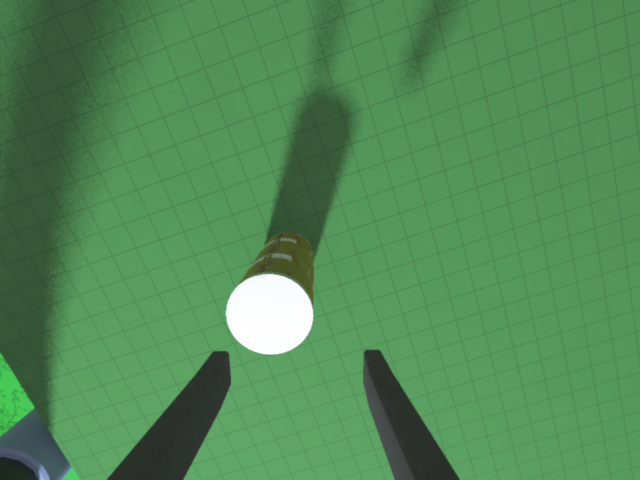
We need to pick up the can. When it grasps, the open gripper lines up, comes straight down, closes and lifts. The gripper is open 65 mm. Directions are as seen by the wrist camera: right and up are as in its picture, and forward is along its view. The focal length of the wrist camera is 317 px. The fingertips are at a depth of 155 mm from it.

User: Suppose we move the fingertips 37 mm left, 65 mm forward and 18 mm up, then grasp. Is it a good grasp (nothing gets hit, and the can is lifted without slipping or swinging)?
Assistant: No.

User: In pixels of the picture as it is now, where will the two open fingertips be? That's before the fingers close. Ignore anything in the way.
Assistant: (204, 305) and (297, 304)

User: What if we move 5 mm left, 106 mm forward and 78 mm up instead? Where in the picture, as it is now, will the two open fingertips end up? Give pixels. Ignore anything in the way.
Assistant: (261, 221) and (340, 221)

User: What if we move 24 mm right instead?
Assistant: (279, 368) and (412, 367)

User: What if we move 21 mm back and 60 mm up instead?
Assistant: (215, 246) and (370, 245)

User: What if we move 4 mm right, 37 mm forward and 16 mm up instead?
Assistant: (254, 318) and (361, 317)

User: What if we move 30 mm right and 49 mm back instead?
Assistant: (280, 428) and (473, 426)

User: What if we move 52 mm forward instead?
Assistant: (252, 336) and (352, 335)

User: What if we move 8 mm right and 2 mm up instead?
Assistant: (246, 364) and (379, 363)

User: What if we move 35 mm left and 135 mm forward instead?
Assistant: (233, 308) and (304, 308)
